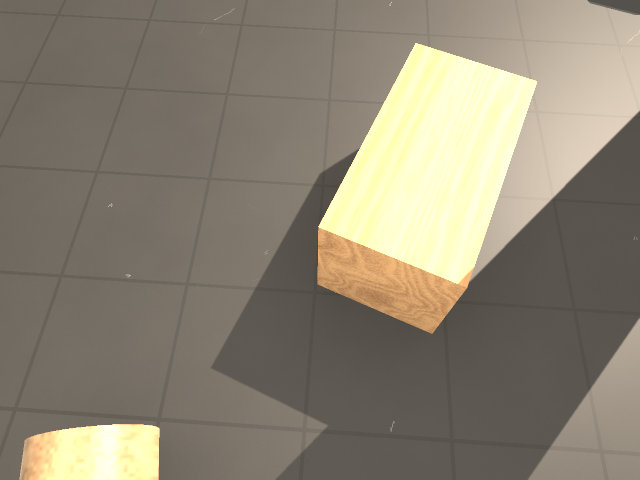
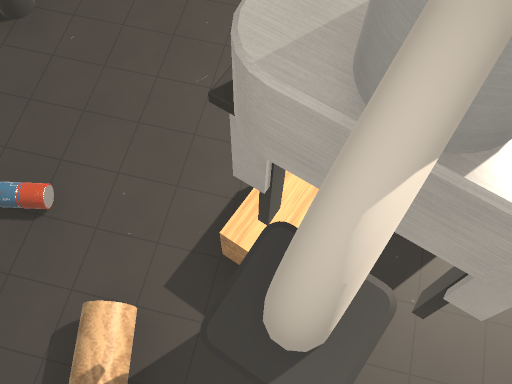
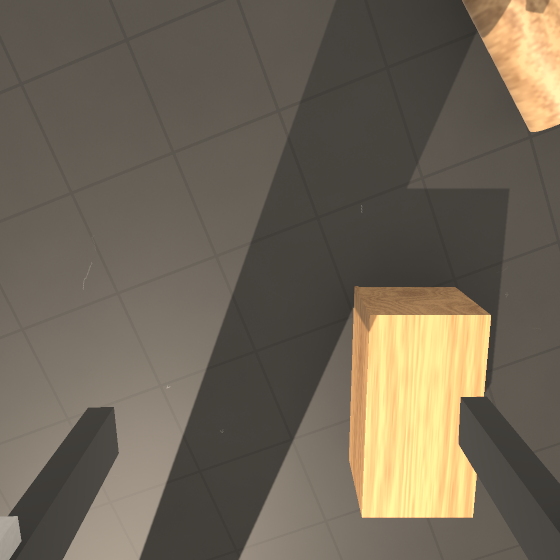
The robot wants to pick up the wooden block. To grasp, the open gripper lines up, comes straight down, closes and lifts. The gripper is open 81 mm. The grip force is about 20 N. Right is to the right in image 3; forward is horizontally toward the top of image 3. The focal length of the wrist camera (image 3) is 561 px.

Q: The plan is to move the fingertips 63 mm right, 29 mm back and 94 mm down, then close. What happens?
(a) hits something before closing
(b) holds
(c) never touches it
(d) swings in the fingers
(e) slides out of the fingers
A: c

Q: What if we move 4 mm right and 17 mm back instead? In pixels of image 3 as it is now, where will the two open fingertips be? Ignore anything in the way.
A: (136, 491) and (468, 482)

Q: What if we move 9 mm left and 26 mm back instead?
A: (89, 525) and (416, 517)

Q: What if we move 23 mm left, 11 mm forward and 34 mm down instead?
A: (67, 336) and (344, 328)

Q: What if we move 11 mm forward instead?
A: (114, 387) and (462, 377)

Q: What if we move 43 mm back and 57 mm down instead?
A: (170, 461) and (399, 455)

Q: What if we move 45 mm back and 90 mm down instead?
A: (185, 422) and (382, 417)

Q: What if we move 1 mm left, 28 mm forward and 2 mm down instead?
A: (108, 311) and (460, 301)
